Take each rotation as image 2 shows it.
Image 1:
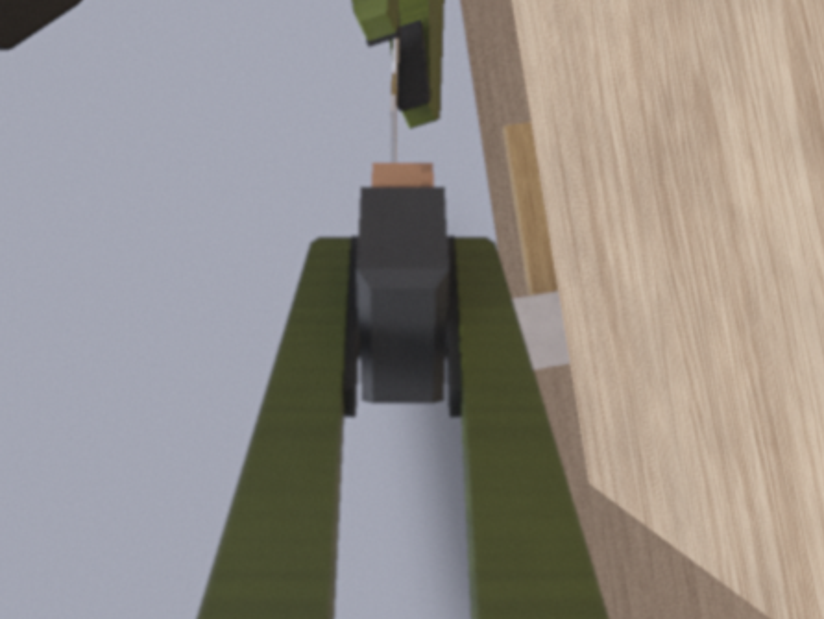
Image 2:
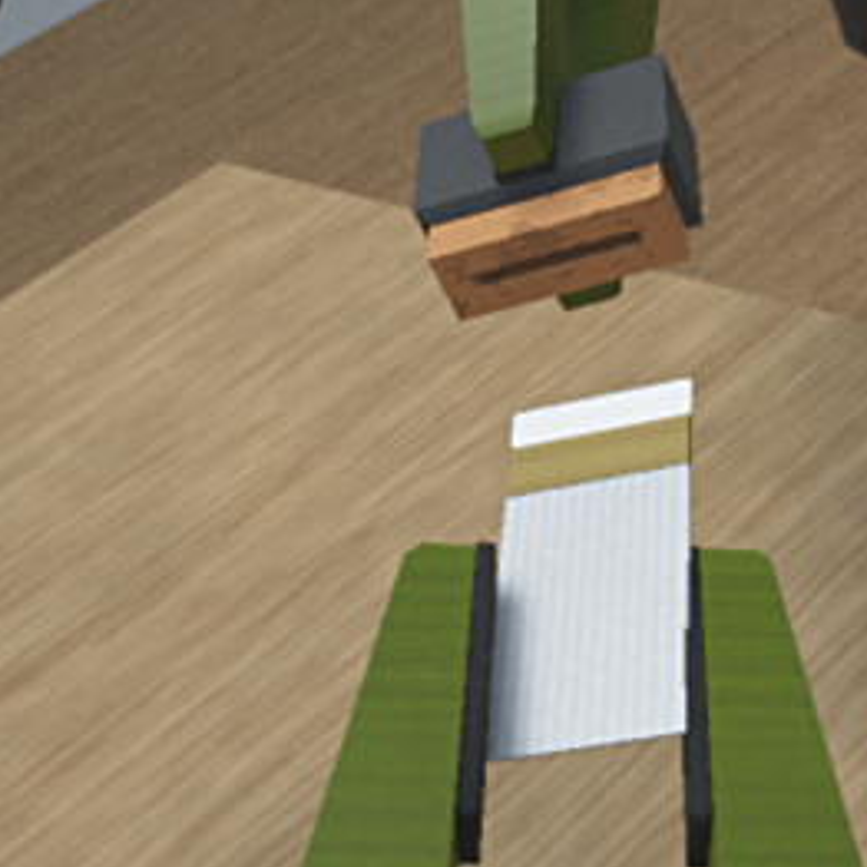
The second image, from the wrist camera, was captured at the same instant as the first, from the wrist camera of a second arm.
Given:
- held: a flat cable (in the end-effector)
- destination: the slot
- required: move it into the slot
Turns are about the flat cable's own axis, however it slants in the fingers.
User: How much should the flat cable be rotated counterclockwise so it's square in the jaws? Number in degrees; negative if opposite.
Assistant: -20

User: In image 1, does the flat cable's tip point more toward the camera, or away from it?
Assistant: Toward
